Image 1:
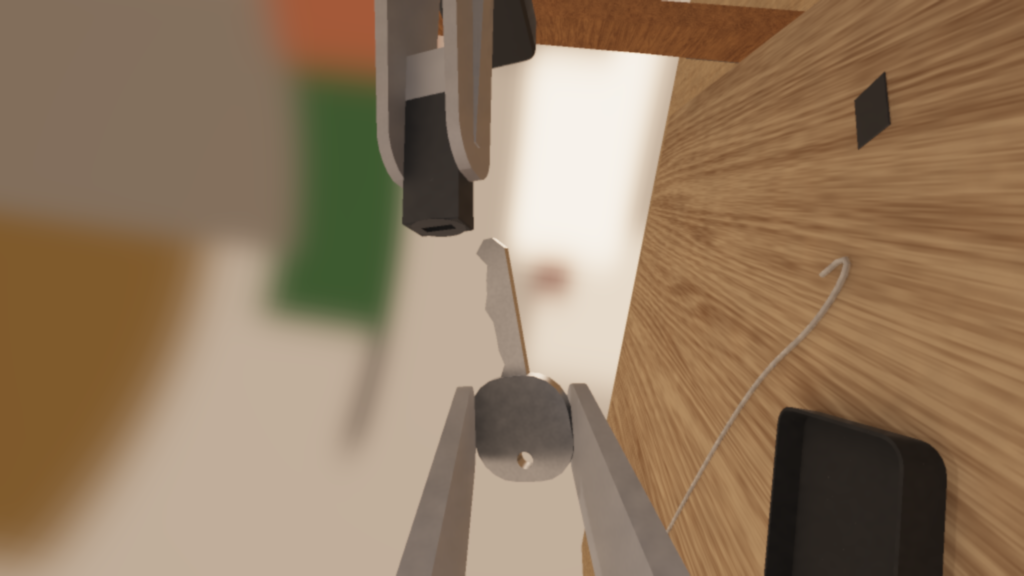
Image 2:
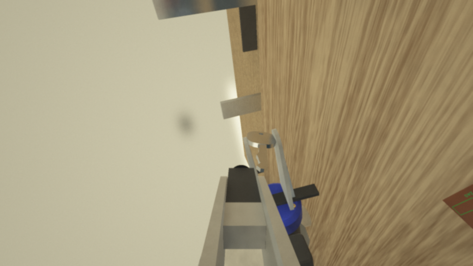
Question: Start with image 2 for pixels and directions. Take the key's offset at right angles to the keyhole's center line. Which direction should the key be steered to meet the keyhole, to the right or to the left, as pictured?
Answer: It should be steered to the left.
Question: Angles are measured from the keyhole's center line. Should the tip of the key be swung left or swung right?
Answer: It should be swung right.
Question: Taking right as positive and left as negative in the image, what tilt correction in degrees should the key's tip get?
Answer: 7.7°
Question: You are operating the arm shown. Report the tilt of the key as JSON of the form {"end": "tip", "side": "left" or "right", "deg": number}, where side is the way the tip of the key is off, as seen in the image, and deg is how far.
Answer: {"end": "tip", "side": "left", "deg": 7.7}
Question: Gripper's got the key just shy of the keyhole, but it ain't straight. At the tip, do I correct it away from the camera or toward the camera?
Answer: Toward
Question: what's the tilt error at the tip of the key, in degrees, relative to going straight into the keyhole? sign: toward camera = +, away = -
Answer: -8.2°
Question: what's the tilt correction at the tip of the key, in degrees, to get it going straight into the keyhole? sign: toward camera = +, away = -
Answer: +8.2°
